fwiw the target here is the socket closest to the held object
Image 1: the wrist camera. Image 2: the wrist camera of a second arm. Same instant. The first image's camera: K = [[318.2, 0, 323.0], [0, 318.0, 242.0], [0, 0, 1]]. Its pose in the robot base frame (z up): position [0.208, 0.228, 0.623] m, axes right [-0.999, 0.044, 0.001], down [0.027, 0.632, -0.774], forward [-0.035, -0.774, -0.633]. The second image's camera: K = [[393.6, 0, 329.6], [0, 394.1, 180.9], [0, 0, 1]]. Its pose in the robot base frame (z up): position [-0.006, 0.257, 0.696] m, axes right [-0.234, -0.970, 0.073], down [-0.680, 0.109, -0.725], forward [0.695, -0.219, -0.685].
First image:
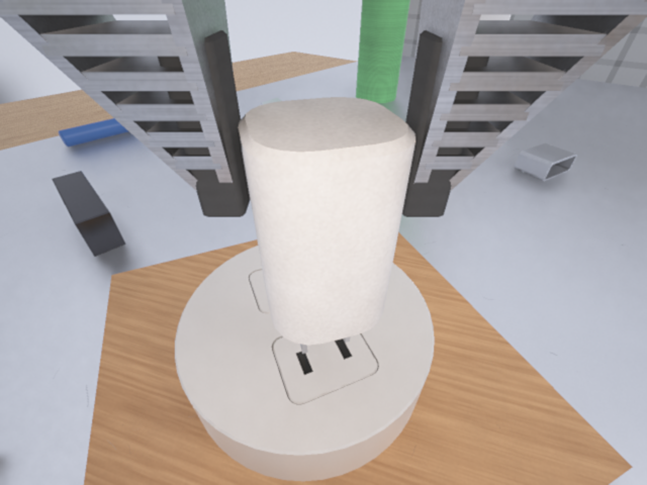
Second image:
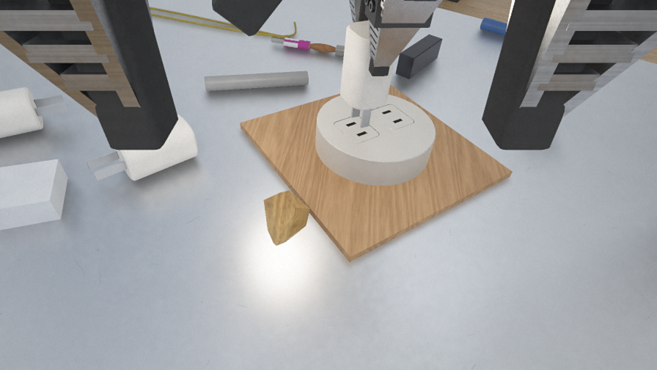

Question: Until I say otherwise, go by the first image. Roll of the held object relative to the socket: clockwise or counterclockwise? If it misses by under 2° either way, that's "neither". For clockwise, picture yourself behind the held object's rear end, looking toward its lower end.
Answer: clockwise
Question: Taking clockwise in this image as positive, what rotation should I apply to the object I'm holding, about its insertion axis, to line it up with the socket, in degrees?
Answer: -7°
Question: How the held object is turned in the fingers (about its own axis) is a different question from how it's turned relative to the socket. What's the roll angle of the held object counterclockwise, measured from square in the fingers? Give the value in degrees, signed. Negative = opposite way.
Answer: 16
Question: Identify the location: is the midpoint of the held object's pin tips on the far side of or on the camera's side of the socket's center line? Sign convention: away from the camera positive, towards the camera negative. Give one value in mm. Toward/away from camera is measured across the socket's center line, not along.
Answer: 1.6
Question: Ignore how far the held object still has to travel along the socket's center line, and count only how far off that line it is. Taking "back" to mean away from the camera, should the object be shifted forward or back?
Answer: forward
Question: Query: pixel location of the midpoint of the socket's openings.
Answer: (323, 354)
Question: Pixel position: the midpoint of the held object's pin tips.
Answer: (323, 339)
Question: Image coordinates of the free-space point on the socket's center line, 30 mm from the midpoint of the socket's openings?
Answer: (324, 287)
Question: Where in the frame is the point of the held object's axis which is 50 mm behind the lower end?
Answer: (323, 191)
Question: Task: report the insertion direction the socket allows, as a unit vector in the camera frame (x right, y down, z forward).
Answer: [0.00, 0.77, 0.63]
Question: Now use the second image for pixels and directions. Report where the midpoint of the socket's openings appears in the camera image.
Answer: (356, 128)
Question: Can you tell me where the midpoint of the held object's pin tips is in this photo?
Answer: (359, 121)
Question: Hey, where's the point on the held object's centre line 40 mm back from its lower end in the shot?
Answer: (367, 68)
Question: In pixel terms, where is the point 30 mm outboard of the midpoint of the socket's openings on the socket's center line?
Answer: (361, 90)
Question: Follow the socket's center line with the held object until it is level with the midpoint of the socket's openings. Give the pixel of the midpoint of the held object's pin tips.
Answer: (358, 128)
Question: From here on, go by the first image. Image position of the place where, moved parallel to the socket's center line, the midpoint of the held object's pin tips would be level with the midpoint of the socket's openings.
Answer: (323, 350)
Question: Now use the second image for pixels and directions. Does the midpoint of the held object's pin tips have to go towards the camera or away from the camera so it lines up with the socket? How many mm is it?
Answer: towards, 0.6 mm
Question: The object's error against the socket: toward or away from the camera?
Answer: Away
